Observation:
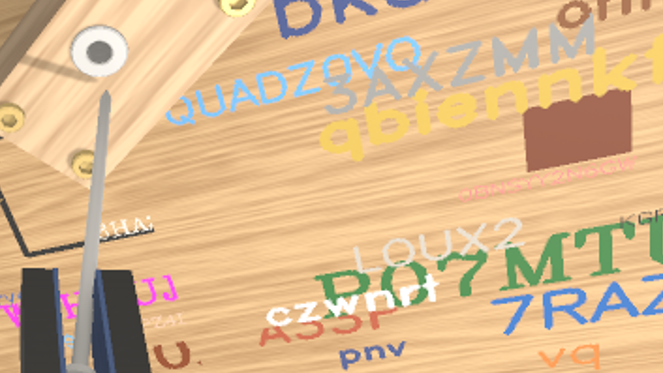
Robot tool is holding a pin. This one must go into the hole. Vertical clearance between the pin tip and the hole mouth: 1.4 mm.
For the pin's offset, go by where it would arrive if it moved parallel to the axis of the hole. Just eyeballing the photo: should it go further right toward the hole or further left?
It should go further left.

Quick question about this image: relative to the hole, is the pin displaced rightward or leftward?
It's displaced rightward.

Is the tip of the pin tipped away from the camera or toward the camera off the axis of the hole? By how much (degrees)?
toward, 2°

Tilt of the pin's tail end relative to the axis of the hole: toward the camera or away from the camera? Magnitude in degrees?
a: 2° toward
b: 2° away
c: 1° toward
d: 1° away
b

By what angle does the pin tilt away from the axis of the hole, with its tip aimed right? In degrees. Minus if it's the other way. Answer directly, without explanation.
+4

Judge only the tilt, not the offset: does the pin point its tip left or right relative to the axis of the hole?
right

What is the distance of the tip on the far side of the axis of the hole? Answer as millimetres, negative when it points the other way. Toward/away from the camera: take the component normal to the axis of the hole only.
+7.6
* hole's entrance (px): [99, 53]
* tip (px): [106, 90]
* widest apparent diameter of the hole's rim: 25 px
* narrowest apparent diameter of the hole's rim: 22 px
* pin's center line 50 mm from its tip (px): [88, 276]
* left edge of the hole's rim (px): [86, 53]
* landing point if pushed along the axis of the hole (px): [106, 86]
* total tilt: 5°
